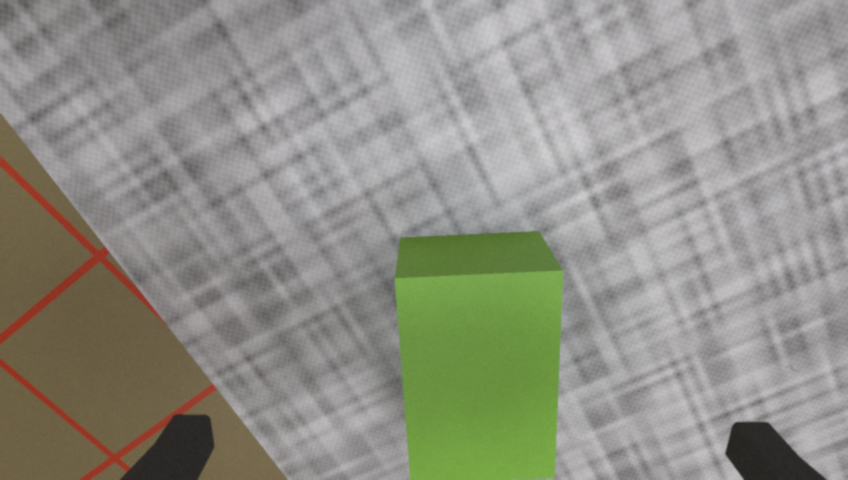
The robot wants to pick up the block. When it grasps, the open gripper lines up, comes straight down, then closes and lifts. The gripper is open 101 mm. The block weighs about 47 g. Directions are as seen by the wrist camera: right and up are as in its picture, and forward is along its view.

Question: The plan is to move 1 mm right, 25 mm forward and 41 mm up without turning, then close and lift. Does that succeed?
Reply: No.
